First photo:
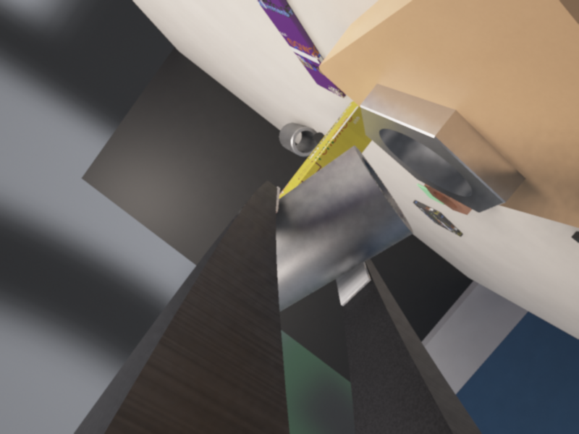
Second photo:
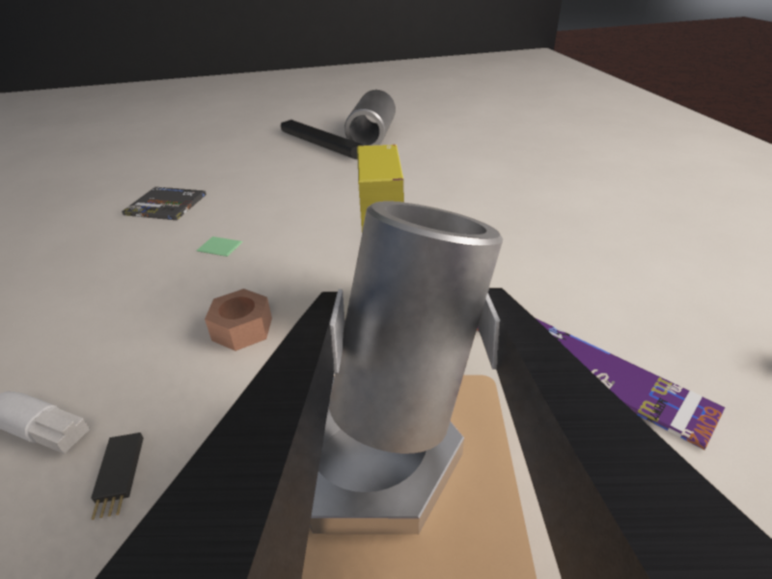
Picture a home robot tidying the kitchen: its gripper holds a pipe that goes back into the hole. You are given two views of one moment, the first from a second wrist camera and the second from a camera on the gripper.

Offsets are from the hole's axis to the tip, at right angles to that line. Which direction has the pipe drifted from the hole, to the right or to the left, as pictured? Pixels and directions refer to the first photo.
It has drifted to the left.
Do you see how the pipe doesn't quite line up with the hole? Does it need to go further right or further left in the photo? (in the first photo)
It needs to go further right.
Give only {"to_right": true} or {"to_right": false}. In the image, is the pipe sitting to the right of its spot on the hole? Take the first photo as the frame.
{"to_right": false}
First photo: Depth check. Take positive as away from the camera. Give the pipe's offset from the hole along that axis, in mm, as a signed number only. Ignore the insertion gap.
-5.6
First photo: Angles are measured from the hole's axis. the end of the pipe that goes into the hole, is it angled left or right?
right
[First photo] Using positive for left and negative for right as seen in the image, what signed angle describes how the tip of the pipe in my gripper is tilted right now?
-19°
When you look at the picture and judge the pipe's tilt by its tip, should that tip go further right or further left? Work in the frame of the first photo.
The tip should go further left.
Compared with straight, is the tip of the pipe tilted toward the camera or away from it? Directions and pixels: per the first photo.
The tip is tilted 10° toward the camera.
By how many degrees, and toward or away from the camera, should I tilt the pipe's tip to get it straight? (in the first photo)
10 degrees, away from the camera.
